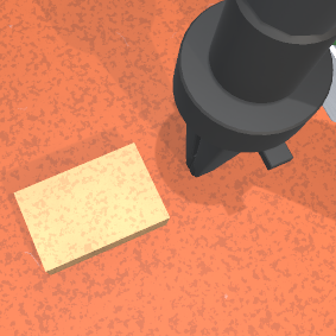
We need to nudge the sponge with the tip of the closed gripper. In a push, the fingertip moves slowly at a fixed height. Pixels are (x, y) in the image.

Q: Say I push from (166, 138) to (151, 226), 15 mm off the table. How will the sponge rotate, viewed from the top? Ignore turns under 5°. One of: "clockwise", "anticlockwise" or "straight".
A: clockwise
